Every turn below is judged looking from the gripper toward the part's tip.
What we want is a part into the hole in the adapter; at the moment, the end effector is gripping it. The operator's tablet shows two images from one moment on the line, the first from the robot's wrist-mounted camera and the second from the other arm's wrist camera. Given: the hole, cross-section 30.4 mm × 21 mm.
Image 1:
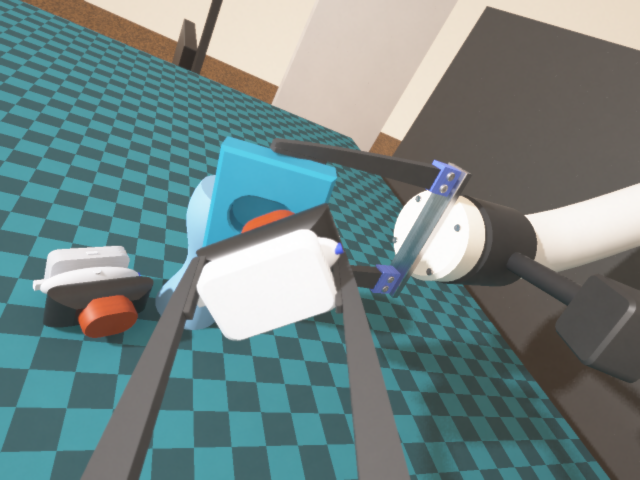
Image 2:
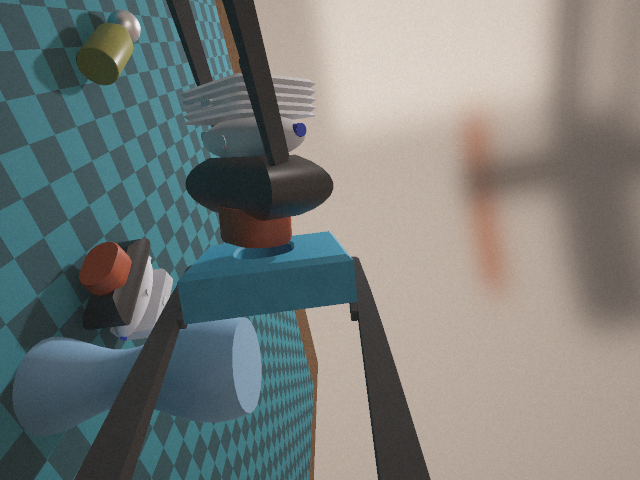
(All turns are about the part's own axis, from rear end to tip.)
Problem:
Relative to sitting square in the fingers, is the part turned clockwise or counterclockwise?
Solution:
Counterclockwise
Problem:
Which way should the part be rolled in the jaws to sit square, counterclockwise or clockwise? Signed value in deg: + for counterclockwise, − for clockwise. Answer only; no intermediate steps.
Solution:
-17
